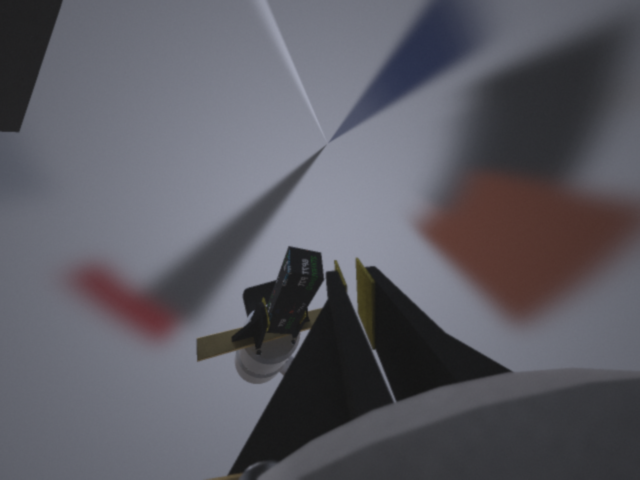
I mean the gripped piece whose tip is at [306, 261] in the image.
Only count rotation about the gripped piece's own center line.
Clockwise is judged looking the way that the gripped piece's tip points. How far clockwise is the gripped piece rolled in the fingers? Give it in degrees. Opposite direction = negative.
-19
